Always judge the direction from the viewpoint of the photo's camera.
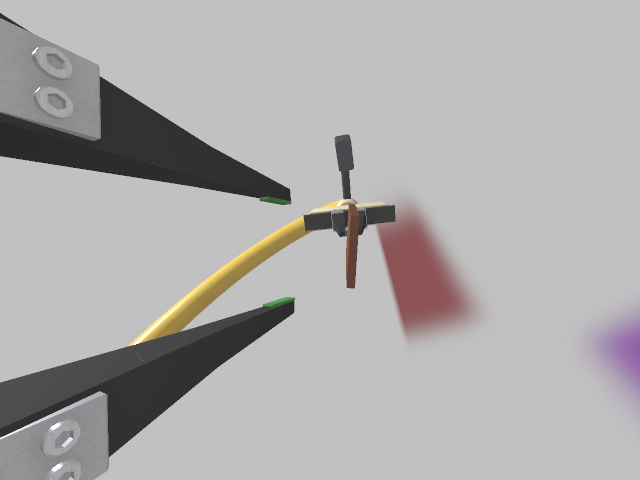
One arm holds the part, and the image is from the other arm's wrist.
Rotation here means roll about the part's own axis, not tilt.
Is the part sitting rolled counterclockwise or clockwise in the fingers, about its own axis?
Clockwise
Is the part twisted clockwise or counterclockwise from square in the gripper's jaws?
Clockwise
